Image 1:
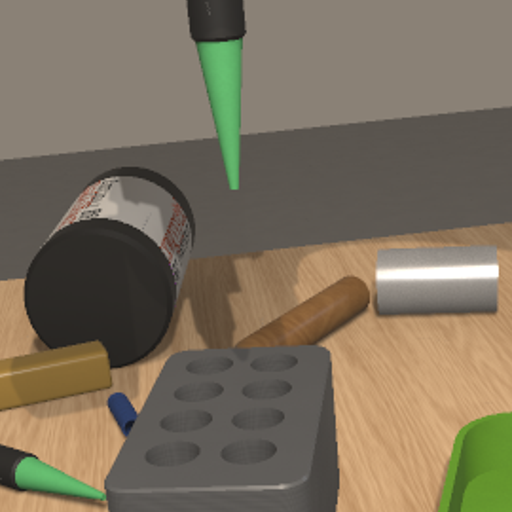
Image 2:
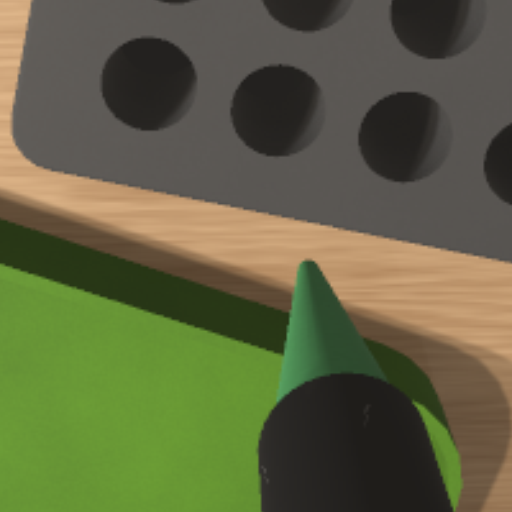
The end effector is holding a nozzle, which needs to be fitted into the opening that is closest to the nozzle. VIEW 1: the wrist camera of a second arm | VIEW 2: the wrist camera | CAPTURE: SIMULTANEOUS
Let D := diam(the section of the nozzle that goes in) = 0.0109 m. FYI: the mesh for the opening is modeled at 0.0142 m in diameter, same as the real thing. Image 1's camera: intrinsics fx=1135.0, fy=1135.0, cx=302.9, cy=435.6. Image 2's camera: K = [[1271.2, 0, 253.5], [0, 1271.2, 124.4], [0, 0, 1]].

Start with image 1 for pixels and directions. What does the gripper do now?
It's lined up and straight, so slide it straight in.
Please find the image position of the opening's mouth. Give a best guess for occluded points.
[258, 418]
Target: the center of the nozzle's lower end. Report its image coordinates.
[234, 188]
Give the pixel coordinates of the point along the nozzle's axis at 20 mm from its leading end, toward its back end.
[225, 104]
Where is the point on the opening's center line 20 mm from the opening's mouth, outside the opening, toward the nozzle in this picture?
[250, 348]
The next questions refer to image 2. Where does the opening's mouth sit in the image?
[278, 111]
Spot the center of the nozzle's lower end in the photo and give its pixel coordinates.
[308, 269]
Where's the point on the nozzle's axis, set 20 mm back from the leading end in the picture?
[325, 357]
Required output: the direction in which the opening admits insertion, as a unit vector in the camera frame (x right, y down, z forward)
[-0.02, -0.27, 0.96]
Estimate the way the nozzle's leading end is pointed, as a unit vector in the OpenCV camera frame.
[-0.03, -0.27, 0.96]
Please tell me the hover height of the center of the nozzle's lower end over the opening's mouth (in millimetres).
61.7
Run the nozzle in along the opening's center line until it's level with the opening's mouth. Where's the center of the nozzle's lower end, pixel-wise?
[281, 111]
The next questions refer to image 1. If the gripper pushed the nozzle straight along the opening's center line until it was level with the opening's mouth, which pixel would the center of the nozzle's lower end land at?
[258, 417]
